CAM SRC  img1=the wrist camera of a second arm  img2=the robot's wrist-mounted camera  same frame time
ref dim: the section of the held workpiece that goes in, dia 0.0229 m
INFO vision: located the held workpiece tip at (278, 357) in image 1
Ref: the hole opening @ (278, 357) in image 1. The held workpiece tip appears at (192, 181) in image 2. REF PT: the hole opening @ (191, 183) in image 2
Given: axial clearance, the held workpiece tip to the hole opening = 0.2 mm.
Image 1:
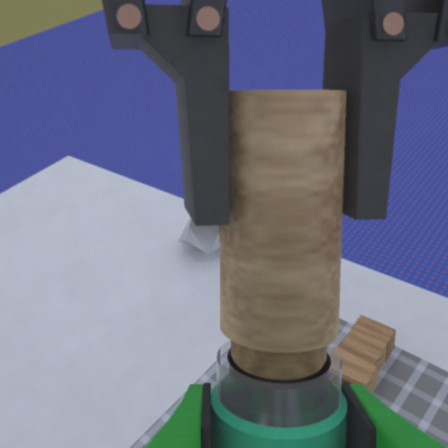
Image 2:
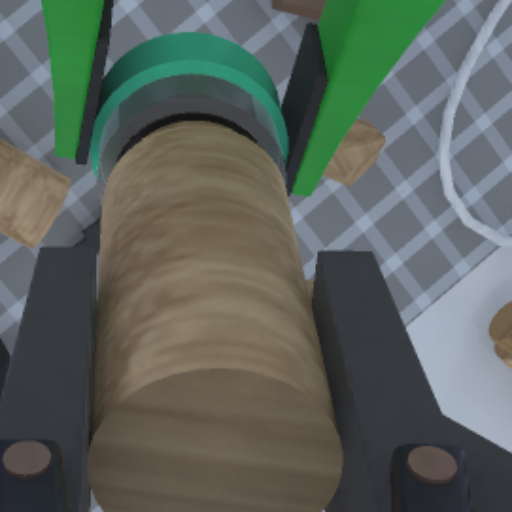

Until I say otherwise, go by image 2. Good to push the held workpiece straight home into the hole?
Yes. It's lined up and straight, so push it straight in.

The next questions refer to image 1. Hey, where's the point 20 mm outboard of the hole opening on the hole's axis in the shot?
(279, 277)

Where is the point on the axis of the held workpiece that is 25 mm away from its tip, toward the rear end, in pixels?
(279, 256)

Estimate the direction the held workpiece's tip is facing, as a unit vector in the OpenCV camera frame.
[0.00, 0.99, 0.13]

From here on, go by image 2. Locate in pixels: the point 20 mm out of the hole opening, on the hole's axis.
(196, 252)

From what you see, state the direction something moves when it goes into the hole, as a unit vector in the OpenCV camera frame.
[0.00, -0.52, 0.86]

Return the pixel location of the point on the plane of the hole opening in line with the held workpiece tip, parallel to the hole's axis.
(192, 181)

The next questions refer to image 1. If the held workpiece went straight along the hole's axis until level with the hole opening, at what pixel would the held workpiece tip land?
(278, 357)

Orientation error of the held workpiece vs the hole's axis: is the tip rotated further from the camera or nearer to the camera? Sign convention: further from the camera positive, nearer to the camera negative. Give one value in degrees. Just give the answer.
0
